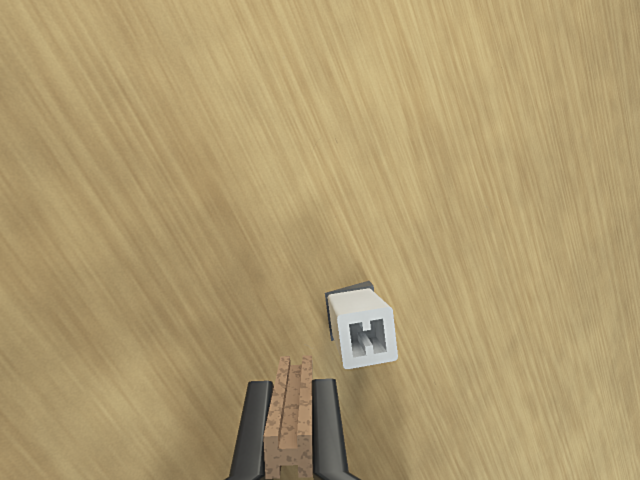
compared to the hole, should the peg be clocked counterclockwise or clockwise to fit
counterclockwise

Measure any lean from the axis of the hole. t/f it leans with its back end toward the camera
false

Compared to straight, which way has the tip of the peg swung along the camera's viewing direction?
Toward the camera

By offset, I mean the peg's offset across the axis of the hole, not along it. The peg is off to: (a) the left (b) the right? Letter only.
a

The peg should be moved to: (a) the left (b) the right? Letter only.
b

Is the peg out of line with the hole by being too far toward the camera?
No

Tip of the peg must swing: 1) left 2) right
1

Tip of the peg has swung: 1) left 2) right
2
